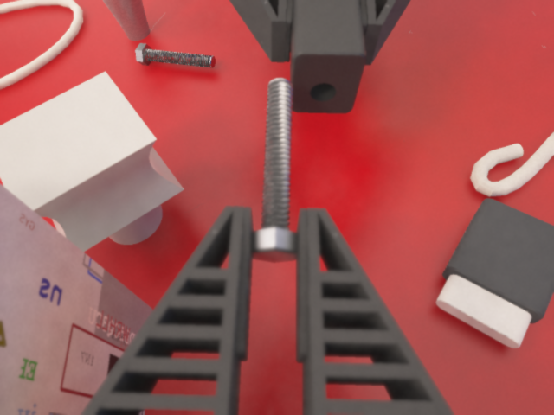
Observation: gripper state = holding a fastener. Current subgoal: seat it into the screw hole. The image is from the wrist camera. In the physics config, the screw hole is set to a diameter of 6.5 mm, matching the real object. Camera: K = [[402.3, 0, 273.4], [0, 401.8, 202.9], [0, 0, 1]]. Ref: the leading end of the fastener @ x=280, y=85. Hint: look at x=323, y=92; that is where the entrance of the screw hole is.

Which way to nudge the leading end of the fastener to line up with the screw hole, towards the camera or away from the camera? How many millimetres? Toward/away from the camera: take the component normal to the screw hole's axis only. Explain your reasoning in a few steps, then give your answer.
Tip at x=280, y=85, screw hole at x=323, y=92
Gap along the axis ≈ 3.3 mm
Pushed straight in, it lands at x=280, y=75
Its miss has a component of 18.9 px towards the camera
Scale that way ≈ 2.93 px/mm
Offset = 18.9 / 2.93 = 6.5 mm
Answer: 6.5 mm away
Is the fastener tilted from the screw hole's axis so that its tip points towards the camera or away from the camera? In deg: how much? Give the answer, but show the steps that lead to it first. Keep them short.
If it were straight, the fastener would be seen about 46° from end-on
It's seen about 52° from end-on
Its tail end leans 52 - 46 = 6° away from the camera, so its tip points towards the camera
Answer: 6 degrees towards
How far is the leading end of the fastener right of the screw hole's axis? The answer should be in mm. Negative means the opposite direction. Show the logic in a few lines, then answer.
Tip at x=280, y=85, screw hole at x=323, y=92
Gap along the axis ≈ 3.3 mm
Pushed straight in, it lands at x=280, y=75
Its miss has a component of 42.3 px left
Scale that way ≈ 4.09 px/mm
Offset = 42.3 / 4.09 = 10.3 mm
Answer: -10.3
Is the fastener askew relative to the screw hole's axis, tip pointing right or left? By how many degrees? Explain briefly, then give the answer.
Tip at x=280, y=85
30 mm back along its center line: x=276, y=203
If it were straight, that would be at x=277, y=197
The difference has a component of 2.5 px left
At about 4.88 px/mm, that's 2.5 / 4.88 = 0.5 mm
Its tail end leans asin(0.5 / 30) = 1° that way, so its tip points right
Answer: 1 degree right
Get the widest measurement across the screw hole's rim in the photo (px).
26
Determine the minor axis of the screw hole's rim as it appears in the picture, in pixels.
18
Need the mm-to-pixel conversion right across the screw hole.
4.0
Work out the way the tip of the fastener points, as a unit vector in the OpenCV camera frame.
[0.03, -0.93, 0.37]
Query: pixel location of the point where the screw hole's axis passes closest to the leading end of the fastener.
x=323, y=102
